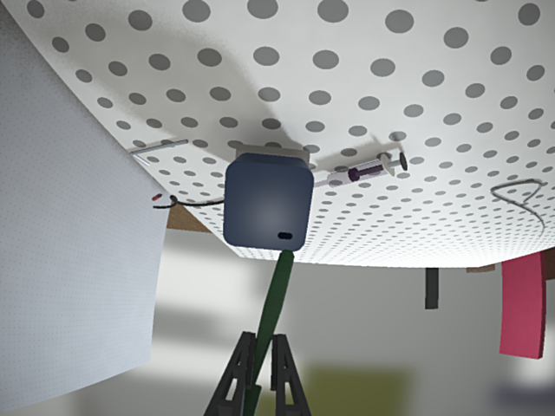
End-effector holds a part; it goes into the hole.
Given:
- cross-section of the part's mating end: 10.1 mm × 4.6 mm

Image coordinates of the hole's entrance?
[285, 235]
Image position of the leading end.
[288, 251]
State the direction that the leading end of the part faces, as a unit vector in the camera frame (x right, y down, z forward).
[0.21, -0.57, 0.79]
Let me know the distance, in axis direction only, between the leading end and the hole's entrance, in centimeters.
2.54 cm
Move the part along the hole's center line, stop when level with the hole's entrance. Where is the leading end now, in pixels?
[287, 235]
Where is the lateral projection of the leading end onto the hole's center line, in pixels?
[285, 252]
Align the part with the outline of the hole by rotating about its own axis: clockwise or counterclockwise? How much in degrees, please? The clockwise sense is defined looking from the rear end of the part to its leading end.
clockwise, 2°
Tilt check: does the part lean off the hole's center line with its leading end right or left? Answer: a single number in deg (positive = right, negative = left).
13
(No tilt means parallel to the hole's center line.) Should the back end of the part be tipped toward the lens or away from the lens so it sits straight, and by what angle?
Toward the lens, 16°
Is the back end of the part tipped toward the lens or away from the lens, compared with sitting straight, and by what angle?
Away from the lens, 16°
